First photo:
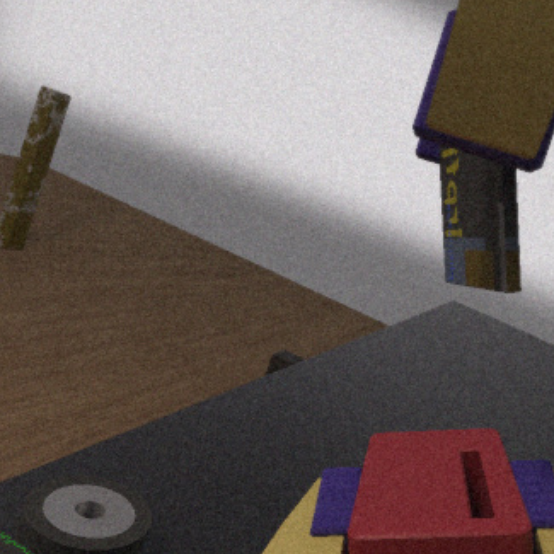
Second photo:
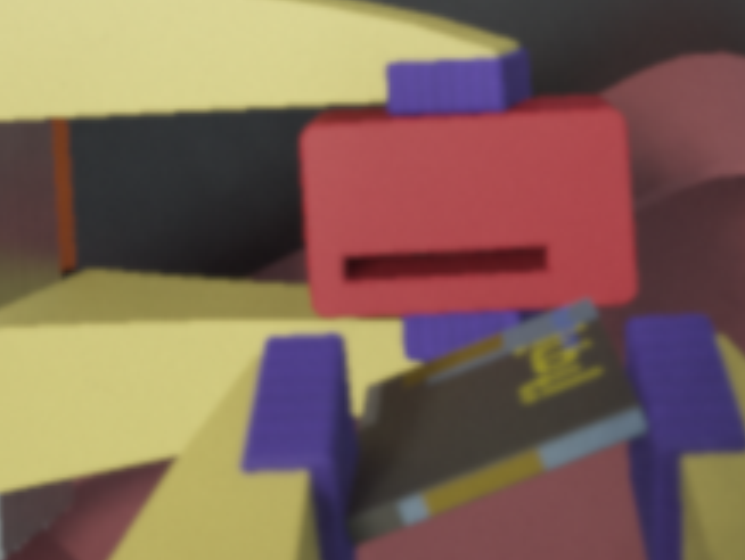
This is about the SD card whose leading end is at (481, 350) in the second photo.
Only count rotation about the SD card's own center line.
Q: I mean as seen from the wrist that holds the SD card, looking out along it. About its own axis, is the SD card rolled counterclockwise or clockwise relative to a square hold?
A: Counterclockwise

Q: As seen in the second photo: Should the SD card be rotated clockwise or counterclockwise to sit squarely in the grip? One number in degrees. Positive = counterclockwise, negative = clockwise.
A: -18

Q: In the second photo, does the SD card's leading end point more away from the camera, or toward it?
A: Away

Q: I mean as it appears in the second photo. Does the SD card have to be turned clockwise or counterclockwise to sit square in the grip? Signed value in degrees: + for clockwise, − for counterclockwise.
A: 18
